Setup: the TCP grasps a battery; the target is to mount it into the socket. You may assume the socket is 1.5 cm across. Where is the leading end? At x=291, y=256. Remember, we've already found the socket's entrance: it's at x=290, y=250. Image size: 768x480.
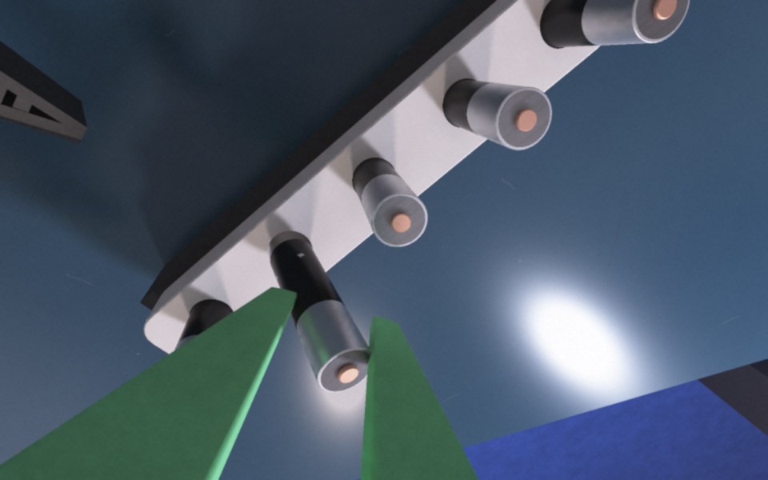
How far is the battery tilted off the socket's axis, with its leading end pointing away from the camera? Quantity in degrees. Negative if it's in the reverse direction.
-7
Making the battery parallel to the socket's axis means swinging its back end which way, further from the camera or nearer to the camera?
nearer
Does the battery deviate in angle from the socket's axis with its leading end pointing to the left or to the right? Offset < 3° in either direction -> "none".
left
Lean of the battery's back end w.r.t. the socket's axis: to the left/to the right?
right
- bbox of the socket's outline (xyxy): [268, 230, 312, 269]
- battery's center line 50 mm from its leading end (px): x=347, y=371
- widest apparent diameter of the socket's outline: 45 px
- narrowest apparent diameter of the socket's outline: 39 px
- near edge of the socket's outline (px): x=291, y=230
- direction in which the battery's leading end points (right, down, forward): [-0.44, -0.50, 0.75]
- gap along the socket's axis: 5.9 mm
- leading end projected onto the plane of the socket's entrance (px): x=292, y=249
